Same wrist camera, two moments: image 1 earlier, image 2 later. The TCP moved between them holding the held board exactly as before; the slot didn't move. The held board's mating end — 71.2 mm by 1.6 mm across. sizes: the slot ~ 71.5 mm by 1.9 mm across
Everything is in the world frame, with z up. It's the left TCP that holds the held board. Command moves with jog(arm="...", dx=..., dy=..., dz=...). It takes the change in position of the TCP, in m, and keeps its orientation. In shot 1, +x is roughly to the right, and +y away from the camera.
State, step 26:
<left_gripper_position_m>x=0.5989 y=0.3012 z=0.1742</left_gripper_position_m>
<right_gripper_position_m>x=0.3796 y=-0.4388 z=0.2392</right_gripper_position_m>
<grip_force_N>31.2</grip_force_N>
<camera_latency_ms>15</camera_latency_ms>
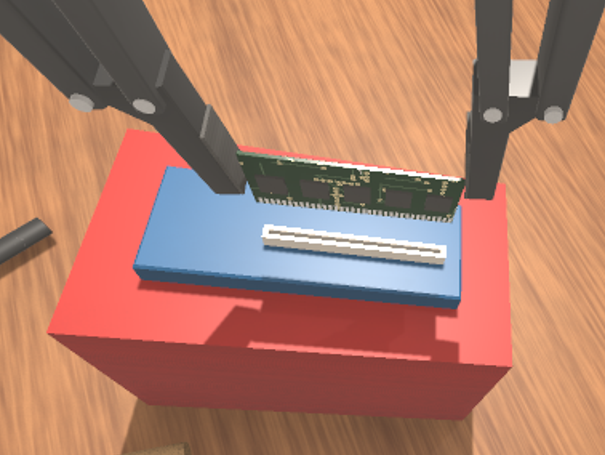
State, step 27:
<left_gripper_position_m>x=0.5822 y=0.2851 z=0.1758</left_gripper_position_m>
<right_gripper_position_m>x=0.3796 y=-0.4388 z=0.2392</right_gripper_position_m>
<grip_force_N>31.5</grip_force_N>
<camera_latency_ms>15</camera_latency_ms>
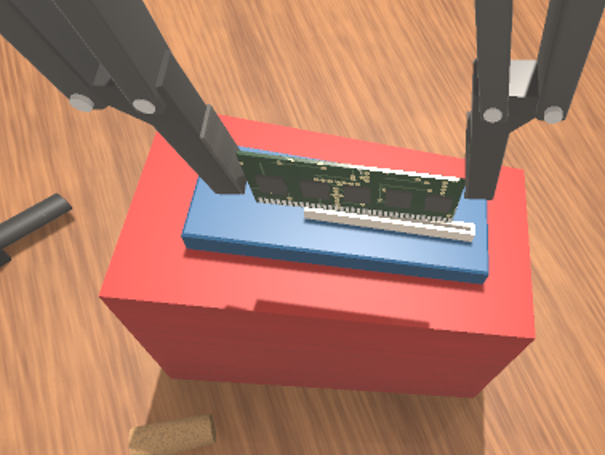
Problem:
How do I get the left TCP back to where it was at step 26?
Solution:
jog(arm="left", dx=0.0167, dy=0.0161, dz=-0.0016)

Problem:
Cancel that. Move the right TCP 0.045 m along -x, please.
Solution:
jog(arm="right", dx=-0.0450, dy=0.0000, dz=0.0000)
